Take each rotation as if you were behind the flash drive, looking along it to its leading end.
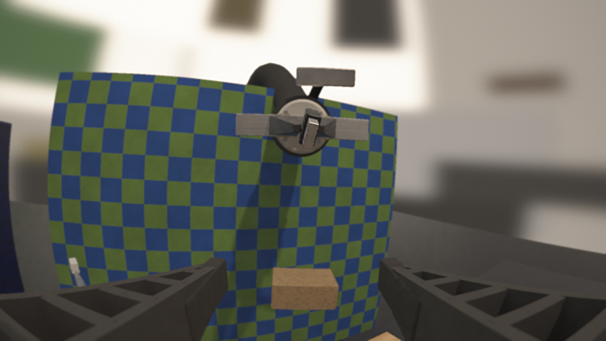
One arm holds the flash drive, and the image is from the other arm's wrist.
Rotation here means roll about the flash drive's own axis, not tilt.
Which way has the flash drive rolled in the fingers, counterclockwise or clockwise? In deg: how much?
11 degrees counterclockwise
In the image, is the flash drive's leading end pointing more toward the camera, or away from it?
toward
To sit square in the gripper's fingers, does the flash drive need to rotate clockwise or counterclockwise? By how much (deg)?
11 degrees clockwise
